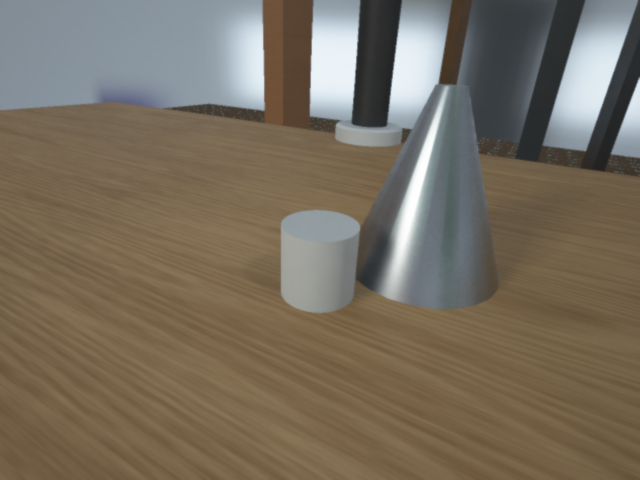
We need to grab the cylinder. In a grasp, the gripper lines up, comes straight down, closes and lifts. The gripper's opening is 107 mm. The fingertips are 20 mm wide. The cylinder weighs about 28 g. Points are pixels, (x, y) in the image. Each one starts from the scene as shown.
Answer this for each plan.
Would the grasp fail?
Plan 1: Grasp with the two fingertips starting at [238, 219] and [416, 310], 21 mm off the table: No
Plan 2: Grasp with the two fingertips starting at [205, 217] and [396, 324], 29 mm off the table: Yes
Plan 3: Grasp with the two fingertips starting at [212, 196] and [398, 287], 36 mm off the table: Yes
